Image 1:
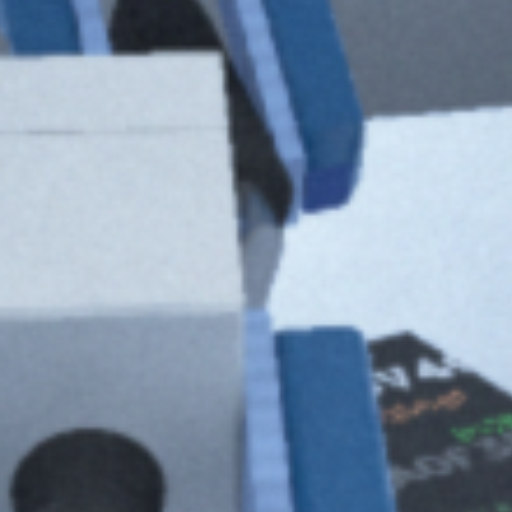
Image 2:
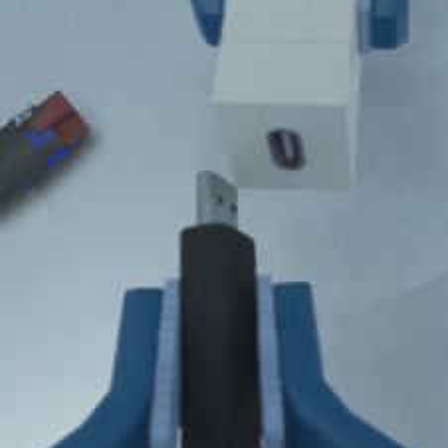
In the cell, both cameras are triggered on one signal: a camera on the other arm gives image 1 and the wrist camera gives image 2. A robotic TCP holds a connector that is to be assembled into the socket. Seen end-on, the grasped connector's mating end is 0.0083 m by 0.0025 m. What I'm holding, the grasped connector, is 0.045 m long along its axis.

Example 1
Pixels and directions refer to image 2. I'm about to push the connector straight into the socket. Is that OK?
No. Tilt the connector's back end 9 degrees left and 7 degrees closer to the camera, pivoting on its leading end. Twist it 17 degrees clockwise, as seen from its back end. Shift the connector 8 mm right and 8 mm closer to the camera. Then slide it straight in.
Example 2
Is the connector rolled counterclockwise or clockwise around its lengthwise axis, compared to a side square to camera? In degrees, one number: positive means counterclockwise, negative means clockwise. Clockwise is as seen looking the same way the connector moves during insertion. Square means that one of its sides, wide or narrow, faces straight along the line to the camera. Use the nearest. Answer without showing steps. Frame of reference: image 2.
26
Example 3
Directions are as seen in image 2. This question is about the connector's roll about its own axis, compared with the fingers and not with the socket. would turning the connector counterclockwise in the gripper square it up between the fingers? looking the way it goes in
no
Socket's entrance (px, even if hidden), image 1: (92, 214)
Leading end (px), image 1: (251, 291)
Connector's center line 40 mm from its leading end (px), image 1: (154, 58)
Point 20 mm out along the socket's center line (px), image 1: (94, 47)
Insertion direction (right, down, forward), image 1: [0.06, 0.40, -0.91]
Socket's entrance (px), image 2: (286, 150)
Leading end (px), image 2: (216, 180)
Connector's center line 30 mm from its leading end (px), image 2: (222, 438)
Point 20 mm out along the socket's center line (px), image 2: (269, 316)
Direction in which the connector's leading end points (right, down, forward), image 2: [-0.05, -0.91, 0.40]
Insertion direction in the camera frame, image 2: [0.09, -0.85, 0.52]
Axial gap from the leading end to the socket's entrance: 1 mm
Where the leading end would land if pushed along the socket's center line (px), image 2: (218, 172)
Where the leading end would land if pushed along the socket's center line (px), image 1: (252, 301)
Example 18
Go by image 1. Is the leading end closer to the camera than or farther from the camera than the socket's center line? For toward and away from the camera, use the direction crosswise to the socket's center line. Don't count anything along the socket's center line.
Farther
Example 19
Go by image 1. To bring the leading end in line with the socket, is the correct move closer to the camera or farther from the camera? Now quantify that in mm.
Closer, 7 mm
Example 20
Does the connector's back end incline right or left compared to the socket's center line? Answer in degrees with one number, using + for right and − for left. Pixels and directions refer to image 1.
-7
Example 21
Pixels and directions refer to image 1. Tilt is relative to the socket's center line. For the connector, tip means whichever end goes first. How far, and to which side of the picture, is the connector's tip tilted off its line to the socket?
7° to the right
